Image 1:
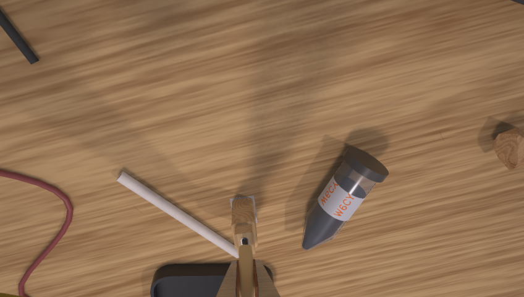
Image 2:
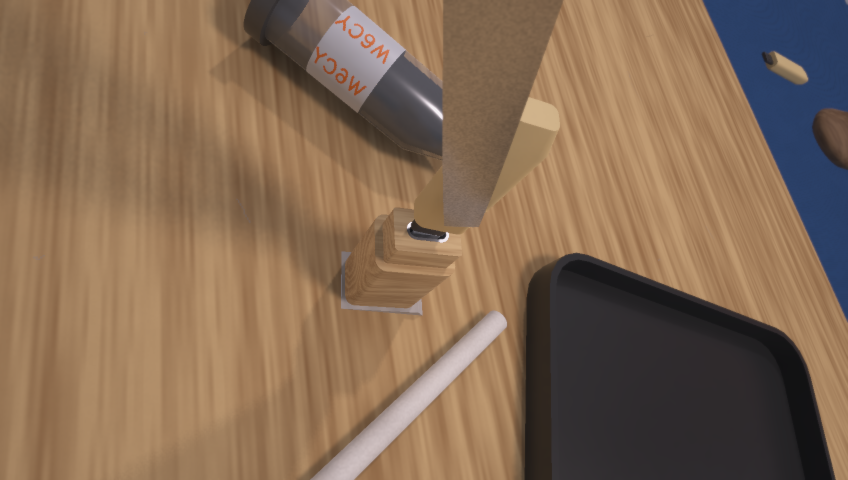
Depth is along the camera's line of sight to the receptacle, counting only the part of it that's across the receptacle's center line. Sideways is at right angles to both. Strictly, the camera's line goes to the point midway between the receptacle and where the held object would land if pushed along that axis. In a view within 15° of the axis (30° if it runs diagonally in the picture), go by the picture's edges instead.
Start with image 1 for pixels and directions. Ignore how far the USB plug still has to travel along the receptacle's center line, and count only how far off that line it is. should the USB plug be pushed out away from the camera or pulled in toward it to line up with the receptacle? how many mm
pushed out away from the camera, 0.7 mm
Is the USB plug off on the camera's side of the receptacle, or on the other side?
the camera's side
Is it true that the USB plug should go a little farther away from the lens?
Yes
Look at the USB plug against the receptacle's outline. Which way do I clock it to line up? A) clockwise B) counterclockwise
B
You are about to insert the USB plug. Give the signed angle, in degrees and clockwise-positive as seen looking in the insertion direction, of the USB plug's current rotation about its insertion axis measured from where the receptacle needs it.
+5°
